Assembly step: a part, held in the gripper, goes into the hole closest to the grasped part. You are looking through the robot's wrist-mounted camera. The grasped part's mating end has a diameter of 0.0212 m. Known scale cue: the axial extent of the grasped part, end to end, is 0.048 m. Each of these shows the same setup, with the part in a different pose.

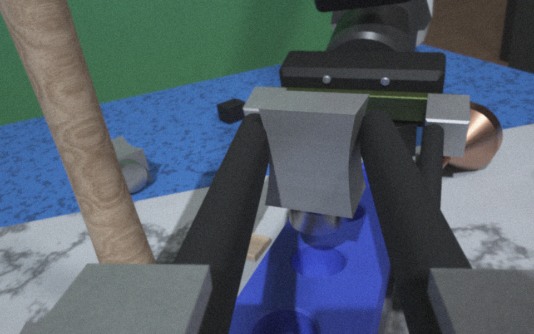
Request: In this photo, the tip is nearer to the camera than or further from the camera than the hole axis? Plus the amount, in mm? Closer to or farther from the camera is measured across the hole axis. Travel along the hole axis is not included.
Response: 2 mm nearer
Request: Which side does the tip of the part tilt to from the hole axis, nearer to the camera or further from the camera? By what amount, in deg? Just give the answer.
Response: 0 degrees

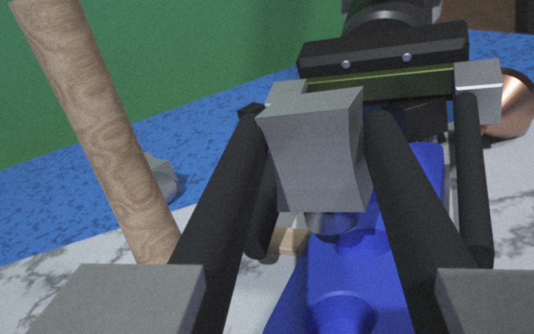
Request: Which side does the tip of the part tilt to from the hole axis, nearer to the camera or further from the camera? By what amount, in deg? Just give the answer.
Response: 0 degrees

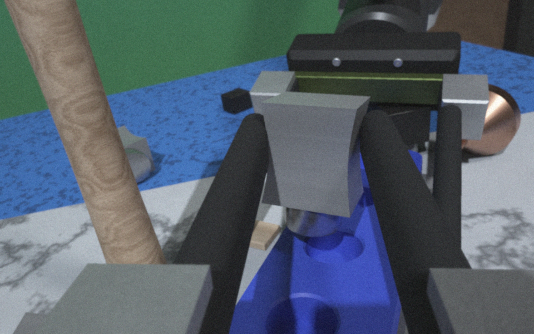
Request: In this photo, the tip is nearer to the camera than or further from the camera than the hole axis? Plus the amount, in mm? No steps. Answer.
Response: 0 mm
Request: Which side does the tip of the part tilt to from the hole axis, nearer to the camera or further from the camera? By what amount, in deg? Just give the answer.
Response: 6 degrees nearer

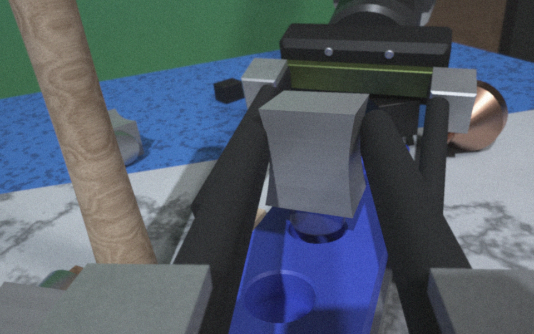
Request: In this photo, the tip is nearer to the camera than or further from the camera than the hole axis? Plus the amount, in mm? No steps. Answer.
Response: 0 mm
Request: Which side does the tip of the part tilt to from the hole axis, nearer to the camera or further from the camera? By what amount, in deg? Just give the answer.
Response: 0 degrees

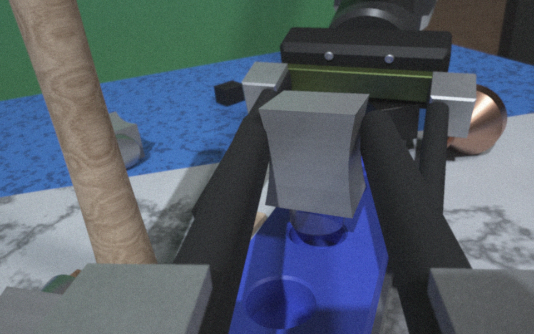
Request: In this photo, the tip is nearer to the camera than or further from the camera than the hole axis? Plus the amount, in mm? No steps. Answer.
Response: 0 mm
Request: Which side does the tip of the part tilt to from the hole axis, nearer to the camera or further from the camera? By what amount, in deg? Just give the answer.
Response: 0 degrees

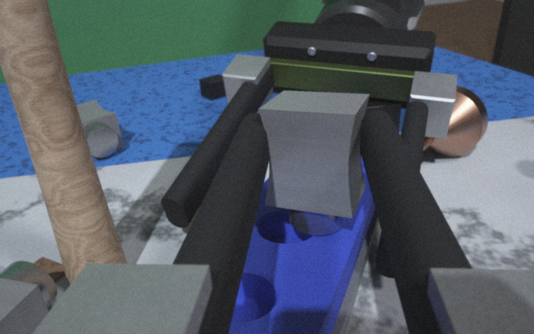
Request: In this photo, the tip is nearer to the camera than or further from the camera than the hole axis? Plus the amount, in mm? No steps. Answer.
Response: 3 mm further

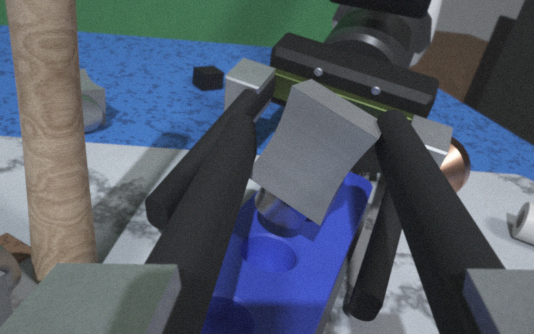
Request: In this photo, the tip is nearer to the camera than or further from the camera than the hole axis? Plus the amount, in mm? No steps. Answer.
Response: 8 mm further

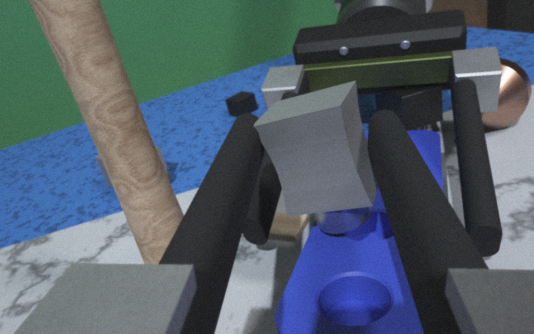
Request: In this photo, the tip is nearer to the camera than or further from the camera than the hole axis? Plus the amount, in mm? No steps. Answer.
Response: 2 mm nearer
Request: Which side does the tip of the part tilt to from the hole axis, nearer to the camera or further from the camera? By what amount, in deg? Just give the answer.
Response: 0 degrees
